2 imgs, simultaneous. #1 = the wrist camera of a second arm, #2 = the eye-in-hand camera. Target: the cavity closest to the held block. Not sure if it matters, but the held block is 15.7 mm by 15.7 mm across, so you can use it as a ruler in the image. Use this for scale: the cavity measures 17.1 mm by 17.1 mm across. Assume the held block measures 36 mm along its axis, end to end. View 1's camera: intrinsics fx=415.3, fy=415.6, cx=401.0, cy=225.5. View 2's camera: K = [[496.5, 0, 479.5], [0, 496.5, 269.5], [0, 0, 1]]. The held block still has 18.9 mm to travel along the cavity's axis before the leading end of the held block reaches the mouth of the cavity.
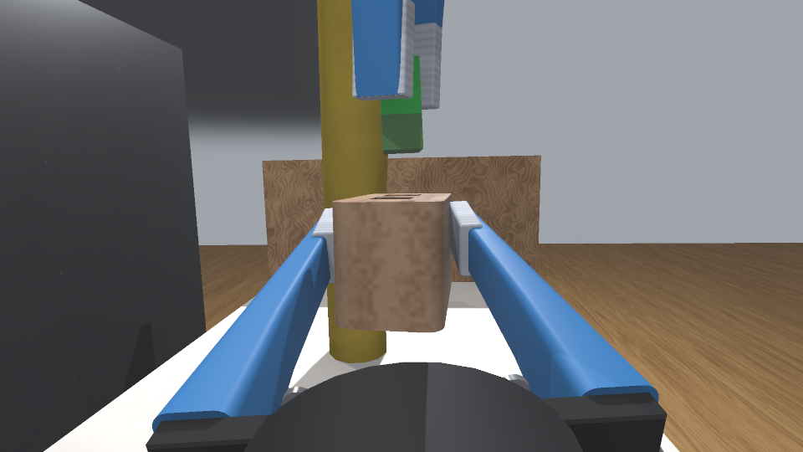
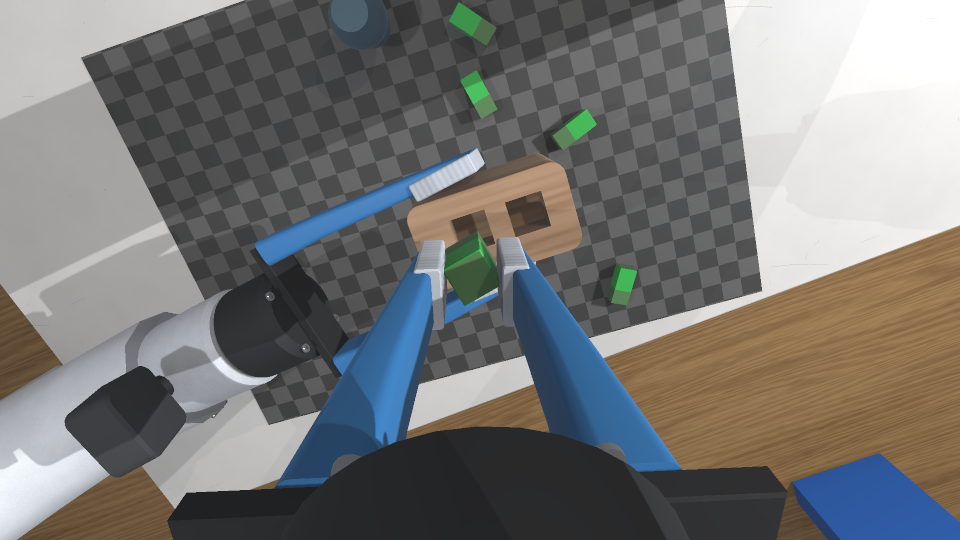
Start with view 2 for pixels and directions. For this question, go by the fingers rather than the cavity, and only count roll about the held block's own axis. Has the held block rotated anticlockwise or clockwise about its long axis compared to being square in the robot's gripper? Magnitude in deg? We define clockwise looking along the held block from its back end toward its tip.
Anticlockwise, 29 degrees
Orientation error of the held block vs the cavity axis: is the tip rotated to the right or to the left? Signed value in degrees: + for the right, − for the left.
0
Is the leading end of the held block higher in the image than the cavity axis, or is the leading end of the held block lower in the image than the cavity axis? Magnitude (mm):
Lower, 5 mm
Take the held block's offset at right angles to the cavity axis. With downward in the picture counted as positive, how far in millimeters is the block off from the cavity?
+5 mm
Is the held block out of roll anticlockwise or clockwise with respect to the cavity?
Anticlockwise
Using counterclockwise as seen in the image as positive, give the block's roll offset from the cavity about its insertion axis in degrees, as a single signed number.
12
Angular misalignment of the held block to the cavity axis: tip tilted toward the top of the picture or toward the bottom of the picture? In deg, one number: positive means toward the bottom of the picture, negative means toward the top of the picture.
2
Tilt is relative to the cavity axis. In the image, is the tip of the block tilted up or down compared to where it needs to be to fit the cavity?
down
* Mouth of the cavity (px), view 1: (392, 198)
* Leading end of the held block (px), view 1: (402, 152)
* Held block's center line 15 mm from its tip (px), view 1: (400, 114)
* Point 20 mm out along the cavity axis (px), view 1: (392, 149)
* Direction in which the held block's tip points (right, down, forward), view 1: [0.05, 0.99, 0.10]
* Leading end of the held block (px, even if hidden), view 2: (470, 254)
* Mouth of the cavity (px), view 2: (472, 232)
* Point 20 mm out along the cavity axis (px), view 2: (472, 243)
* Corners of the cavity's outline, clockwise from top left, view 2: (448, 220), (484, 209), (495, 243), (460, 255)
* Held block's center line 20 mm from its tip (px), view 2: (471, 266)
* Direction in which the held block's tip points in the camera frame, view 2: [-0.03, -0.27, 0.96]
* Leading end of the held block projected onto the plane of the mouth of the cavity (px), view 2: (470, 243)
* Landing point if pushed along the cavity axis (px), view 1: (402, 198)
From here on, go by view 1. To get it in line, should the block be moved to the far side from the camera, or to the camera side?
To the far side from the camera, 3 mm.
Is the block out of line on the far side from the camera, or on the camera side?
On the camera side, 3 mm.
